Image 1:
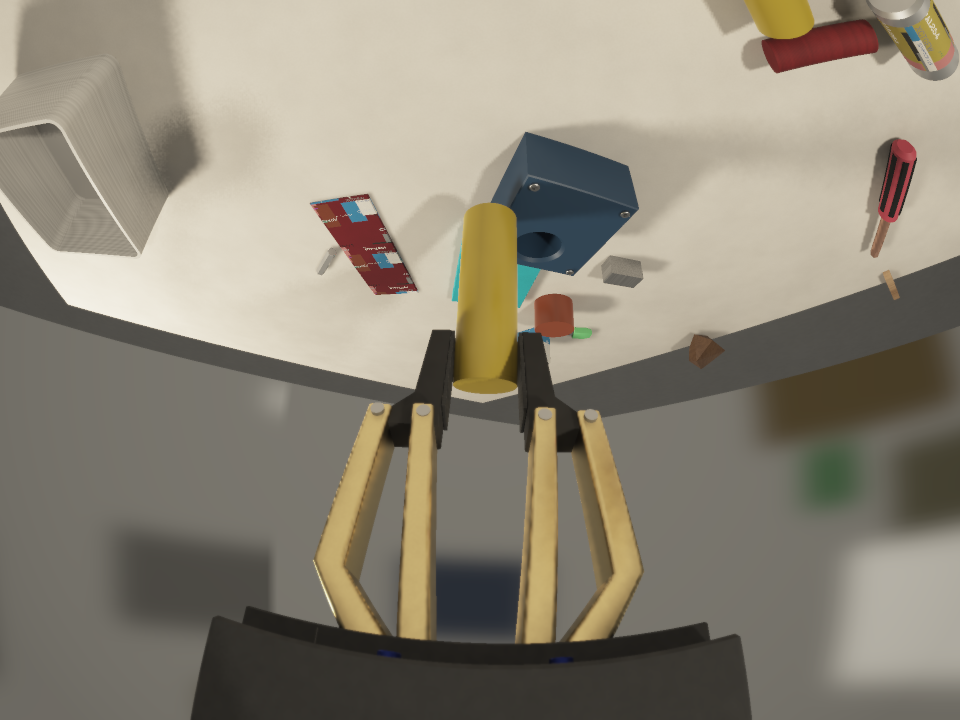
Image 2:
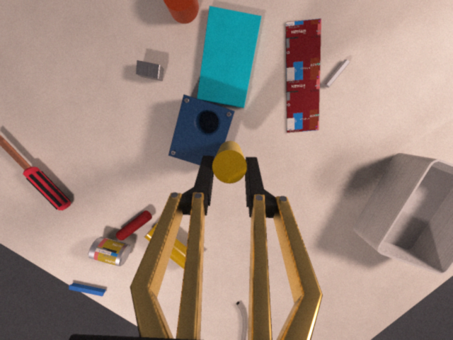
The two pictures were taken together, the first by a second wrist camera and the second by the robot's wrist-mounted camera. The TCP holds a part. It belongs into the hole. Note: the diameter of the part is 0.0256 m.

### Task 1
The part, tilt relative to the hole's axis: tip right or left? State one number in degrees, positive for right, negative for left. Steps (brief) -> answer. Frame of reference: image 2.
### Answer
Tip at [230, 151]
50 mm back along its center line: [229, 159]
If it were straight, that would be at [229, 159]
The difference has a component of 0.0 px right
At about 1.1 px/mm, that's 0.0 / 1.1 = 0.0 mm
Its rear end leans asin(0.0 / 50) = 0° that way
Answer: 0
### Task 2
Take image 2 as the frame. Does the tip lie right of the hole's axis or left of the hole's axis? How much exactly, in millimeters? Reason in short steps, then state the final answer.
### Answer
Tip at [230, 151], hole at [207, 121]
Gap along the axis ≈ 7.4 mm
Pushed straight in, it lands at [230, 151]
Its miss has a component of 22.7 px right
Scale that way ≈ 0.85 px/mm
Offset = 22.7 / 0.85 = 26.7 mm
Answer: 26.7 mm right
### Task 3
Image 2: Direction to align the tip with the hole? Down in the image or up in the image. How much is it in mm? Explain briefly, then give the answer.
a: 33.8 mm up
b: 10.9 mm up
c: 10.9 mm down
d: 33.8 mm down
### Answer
Tip at [230, 151], hole at [207, 121]
Gap along the axis ≈ 7.4 mm
Pushed straight in, it lands at [230, 151]
Its miss has a component of 29.1 px down in the image
Scale that way ≈ 0.86 px/mm
Offset = 29.1 / 0.86 = 33.8 mm
Answer: a
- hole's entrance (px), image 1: [538, 248]
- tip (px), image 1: [490, 219]
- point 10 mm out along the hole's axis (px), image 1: [538, 262]
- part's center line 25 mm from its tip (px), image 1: [488, 262]
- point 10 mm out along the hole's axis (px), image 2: [205, 121]
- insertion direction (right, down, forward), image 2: [0.02, -0.23, 0.97]
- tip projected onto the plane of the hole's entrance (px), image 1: [490, 208]
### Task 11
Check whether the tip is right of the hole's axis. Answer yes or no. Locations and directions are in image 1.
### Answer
no
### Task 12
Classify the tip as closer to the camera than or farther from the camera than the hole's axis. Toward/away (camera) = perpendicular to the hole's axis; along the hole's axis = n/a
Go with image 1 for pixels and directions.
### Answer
closer
